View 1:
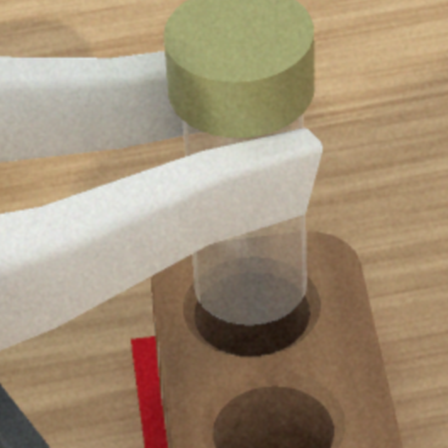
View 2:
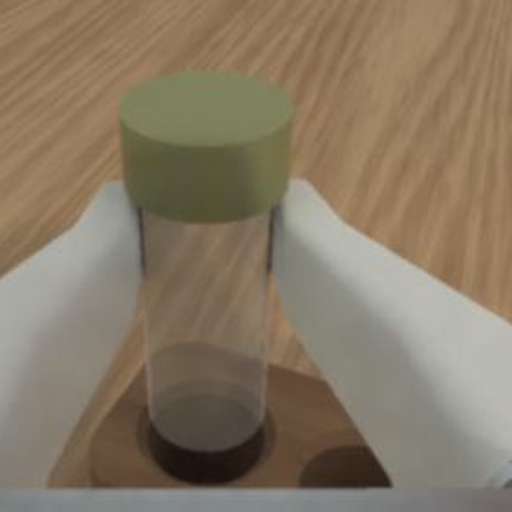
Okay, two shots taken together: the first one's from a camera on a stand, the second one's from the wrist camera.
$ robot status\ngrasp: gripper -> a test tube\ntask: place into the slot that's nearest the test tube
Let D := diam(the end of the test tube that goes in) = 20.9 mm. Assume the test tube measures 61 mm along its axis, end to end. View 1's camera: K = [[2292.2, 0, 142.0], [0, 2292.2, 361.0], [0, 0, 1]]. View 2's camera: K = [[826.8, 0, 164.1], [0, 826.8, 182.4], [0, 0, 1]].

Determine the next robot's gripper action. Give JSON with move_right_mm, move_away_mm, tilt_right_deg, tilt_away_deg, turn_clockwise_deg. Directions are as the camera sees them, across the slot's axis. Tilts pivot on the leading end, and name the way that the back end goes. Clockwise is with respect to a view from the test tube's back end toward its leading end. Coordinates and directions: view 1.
{"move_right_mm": 0.0, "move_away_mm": 0.2, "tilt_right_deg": 0, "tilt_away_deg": 0, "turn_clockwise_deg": 0}
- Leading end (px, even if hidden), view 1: [250, 287]
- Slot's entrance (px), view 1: [251, 306]
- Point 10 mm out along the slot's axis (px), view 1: [249, 268]
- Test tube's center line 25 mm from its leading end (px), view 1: [246, 189]
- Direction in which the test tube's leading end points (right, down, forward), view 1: [0.07, 0.67, 0.74]
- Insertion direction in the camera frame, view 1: [0.07, 0.67, 0.74]
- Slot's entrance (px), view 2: [205, 429]
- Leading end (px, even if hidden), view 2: [206, 409]
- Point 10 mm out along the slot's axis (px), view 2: [205, 390]
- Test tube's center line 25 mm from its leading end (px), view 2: [206, 301]
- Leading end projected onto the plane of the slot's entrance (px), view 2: [206, 429]
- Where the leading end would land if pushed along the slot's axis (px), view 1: [251, 307]
